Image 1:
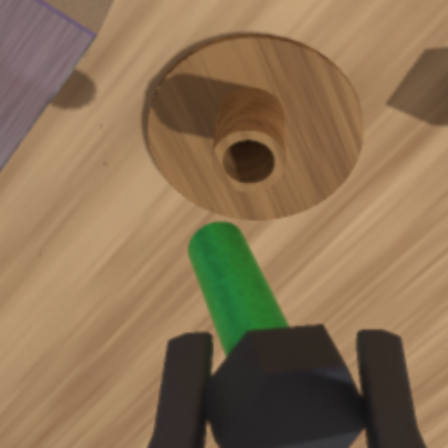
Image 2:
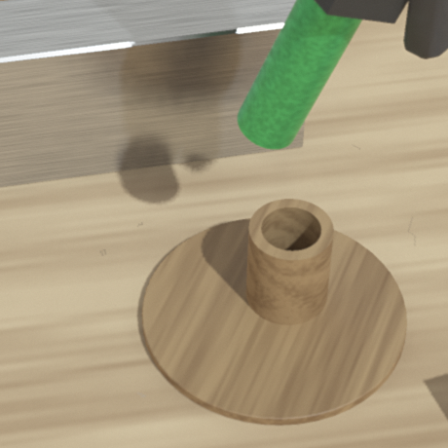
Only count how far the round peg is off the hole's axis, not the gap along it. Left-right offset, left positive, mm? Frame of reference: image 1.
6 mm
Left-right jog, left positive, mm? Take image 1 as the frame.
-6 mm
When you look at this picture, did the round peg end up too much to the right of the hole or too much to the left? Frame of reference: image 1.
left
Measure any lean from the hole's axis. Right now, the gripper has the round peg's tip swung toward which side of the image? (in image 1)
Left
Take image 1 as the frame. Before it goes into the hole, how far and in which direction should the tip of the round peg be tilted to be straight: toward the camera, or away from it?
9° toward the camera
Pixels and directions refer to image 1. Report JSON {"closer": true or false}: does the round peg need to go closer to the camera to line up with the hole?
{"closer": true}
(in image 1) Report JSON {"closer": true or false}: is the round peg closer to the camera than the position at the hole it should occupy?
{"closer": false}
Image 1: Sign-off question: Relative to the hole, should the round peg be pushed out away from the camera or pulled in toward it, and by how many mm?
In toward the camera, 3 mm
